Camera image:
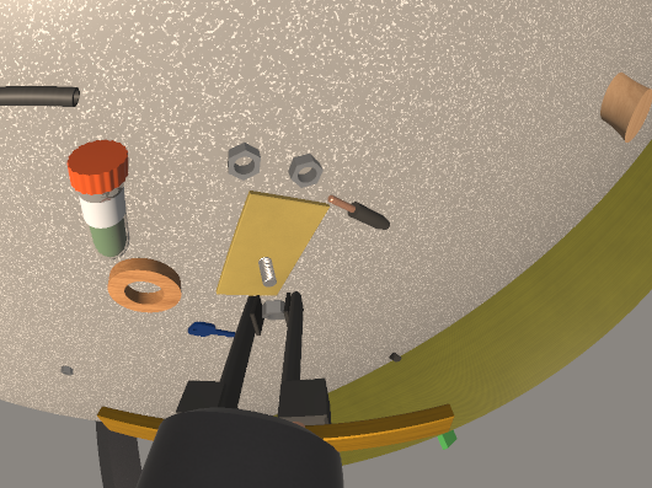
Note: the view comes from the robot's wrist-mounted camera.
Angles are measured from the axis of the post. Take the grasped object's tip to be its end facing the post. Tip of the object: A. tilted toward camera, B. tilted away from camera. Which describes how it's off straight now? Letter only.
A
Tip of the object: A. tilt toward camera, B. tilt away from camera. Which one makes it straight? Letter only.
B
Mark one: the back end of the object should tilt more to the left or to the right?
right
